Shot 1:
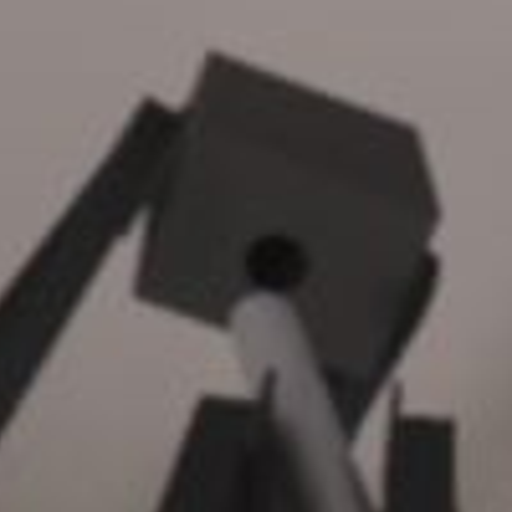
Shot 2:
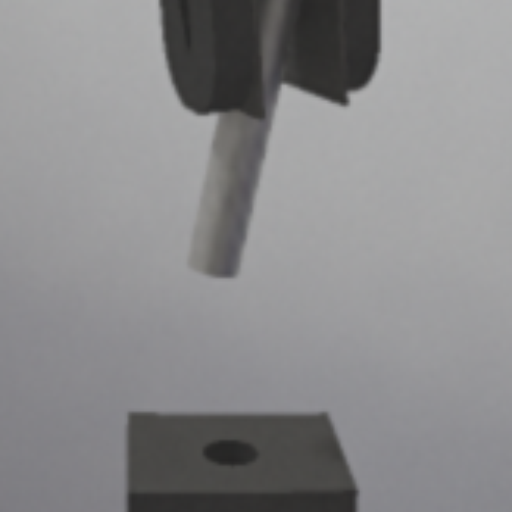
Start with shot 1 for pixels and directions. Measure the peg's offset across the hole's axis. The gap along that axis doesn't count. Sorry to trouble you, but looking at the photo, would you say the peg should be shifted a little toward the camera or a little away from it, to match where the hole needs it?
away
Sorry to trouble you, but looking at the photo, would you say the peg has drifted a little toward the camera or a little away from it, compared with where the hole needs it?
toward
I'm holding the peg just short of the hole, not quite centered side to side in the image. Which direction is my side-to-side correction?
Rightward.
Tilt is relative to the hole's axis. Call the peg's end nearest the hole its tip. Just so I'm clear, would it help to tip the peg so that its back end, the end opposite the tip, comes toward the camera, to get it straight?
Yes
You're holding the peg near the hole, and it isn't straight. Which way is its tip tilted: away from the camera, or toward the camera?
toward
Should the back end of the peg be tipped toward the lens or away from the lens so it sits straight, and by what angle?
Toward the lens, 4°
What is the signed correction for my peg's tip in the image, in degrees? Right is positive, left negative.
9°
